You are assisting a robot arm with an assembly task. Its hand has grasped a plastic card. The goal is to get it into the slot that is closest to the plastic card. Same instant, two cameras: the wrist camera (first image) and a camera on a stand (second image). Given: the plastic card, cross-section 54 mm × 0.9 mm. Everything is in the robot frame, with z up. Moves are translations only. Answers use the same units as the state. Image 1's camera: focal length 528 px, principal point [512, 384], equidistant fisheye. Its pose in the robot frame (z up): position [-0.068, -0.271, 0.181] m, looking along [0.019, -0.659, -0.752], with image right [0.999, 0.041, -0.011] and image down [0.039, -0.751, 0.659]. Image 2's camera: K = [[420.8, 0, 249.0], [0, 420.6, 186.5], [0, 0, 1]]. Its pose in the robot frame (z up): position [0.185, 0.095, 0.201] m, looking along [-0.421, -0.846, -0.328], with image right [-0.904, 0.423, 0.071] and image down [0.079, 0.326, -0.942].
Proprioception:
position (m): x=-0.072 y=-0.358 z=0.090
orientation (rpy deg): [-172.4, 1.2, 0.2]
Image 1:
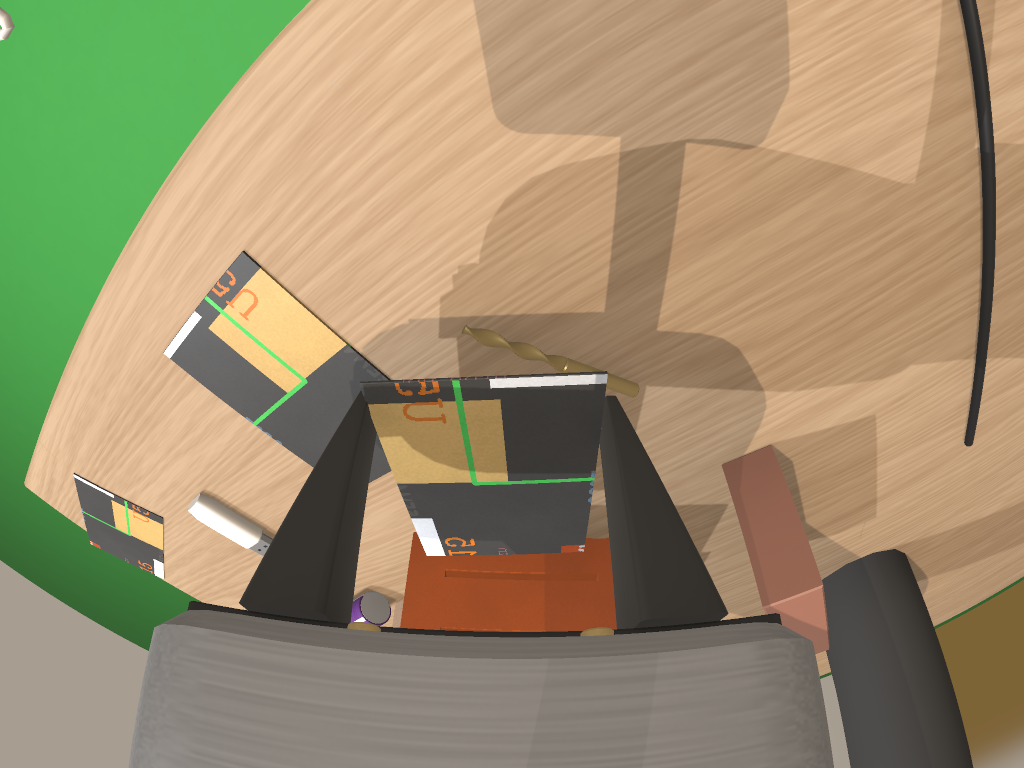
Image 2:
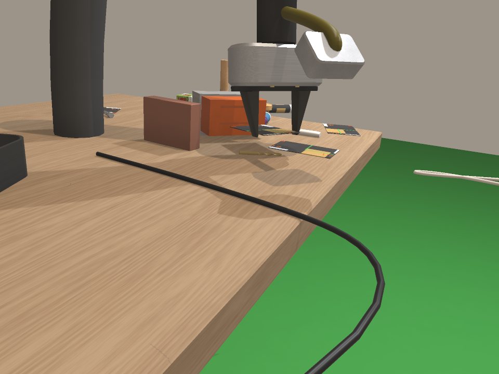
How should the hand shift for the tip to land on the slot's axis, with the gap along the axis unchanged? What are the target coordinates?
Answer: x=-0.065 y=-0.358 z=0.091

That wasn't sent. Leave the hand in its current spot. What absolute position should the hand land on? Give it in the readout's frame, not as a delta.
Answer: x=-0.072 y=-0.358 z=0.090
